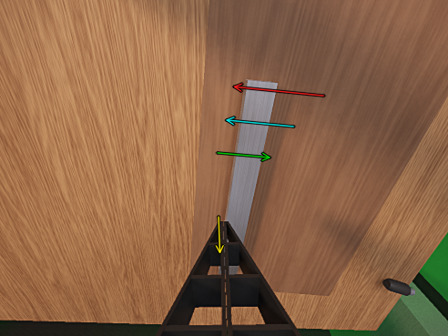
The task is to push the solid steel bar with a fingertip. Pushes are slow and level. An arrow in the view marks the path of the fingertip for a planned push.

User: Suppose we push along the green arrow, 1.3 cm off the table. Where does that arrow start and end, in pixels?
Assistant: From [217, 152] to [269, 157]

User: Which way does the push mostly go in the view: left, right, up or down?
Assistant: right

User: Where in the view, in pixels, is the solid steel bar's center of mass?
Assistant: [240, 197]

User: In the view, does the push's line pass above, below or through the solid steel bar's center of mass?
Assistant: Above it

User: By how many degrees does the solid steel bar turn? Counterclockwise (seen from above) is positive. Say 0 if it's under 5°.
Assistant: -18
